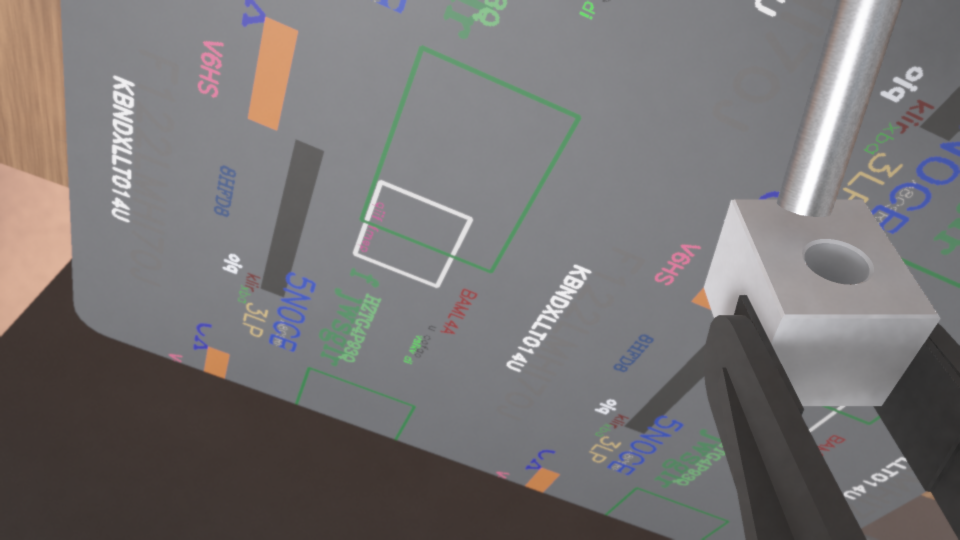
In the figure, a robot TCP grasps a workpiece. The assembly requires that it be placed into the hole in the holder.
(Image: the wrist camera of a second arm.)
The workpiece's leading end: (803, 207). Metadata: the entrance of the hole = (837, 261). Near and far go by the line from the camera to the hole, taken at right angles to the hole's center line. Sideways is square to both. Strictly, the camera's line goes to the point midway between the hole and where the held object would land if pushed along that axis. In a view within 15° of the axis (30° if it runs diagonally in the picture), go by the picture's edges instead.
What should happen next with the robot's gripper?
Tilt the workpiece's tail end 5° right and 18° toward the camera, pivoting on its tip. Move the workpiece 6 mm right and 2 mm toward the camera. Then guide it straight in.
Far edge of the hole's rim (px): (844, 244)
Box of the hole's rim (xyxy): [805, 241, 870, 282]
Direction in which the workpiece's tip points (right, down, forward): [-0.09, 0.90, 0.43]
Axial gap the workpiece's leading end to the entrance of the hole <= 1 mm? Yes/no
No
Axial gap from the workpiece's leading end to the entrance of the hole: 5 mm
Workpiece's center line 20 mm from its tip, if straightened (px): (863, 62)
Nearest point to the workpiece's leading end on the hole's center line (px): (852, 230)
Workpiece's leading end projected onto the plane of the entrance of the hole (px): (791, 237)
